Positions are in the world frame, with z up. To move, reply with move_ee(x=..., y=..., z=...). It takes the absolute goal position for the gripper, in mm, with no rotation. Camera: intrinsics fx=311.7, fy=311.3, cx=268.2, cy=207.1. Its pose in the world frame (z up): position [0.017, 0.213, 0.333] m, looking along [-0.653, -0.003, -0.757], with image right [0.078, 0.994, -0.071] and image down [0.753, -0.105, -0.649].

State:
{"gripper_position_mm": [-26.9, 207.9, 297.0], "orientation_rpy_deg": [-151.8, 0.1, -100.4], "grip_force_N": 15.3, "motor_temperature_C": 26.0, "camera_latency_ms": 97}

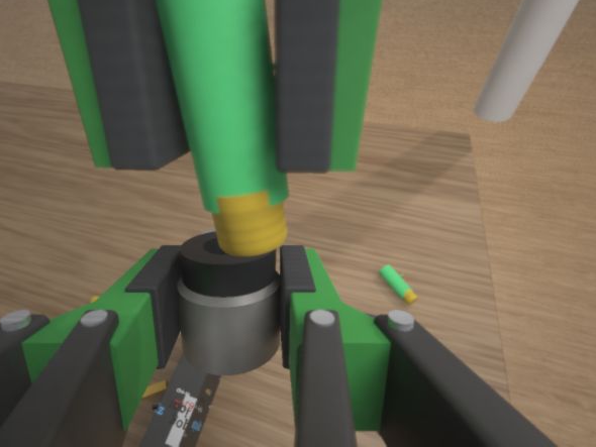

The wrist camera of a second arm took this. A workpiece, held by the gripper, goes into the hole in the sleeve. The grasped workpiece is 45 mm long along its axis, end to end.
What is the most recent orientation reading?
[-151.8, 0.1, -100.4]
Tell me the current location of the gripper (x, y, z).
[-26.9, 207.9, 297.0]
